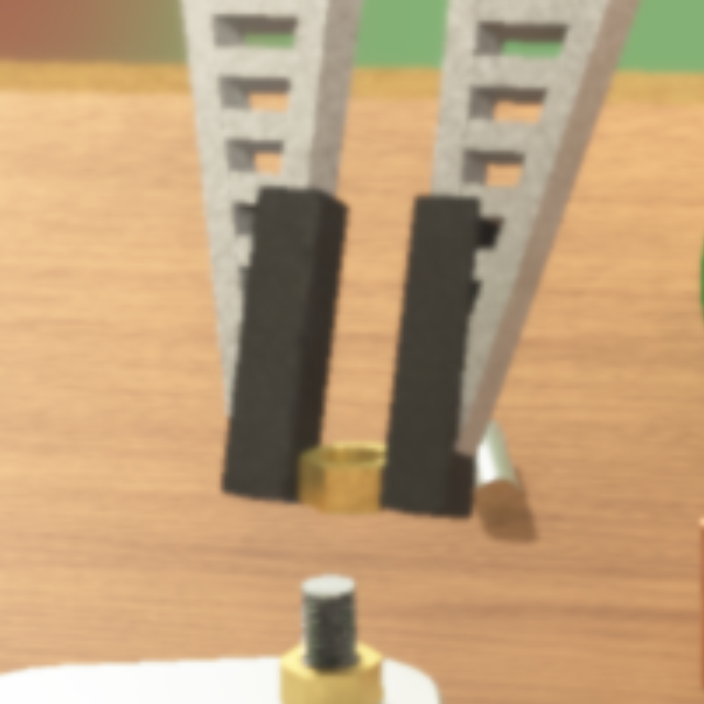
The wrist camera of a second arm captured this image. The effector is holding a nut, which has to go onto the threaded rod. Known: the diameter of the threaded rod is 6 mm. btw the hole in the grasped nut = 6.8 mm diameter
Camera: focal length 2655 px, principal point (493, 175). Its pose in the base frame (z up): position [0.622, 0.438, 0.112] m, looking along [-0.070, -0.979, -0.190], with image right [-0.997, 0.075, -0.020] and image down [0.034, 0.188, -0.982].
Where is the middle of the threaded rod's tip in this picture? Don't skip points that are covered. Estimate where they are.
(328, 585)

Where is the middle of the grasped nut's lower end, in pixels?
(352, 502)

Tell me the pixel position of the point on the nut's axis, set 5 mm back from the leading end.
(351, 456)

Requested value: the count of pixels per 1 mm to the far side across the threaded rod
3.3

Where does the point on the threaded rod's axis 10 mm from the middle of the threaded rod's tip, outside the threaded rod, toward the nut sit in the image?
(325, 493)

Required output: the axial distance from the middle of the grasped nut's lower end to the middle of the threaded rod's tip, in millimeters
8.4 mm

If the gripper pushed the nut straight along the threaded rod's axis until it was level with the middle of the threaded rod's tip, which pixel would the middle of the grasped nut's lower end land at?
(355, 579)

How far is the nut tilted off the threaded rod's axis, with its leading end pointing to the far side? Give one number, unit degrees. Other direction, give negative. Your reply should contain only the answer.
-2

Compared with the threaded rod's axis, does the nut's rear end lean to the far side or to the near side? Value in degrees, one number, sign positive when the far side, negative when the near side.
2

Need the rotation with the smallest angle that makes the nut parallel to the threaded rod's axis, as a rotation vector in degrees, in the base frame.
[-2, 1, 0]

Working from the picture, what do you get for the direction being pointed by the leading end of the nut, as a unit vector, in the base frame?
[0.01, 0.03, -1.00]

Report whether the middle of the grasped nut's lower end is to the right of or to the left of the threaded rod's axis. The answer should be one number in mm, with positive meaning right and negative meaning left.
2.8

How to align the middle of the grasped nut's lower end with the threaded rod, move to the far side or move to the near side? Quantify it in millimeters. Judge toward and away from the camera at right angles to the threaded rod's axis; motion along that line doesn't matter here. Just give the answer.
Near side, 1.6 mm

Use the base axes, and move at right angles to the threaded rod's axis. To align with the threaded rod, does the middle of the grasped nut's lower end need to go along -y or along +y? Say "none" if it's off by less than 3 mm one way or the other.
none

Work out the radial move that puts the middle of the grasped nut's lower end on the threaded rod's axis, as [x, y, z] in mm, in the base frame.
[2.8, 1.6, 0.0]

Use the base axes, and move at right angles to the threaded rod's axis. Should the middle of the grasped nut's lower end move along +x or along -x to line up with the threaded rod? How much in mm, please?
+x, 2.8 mm
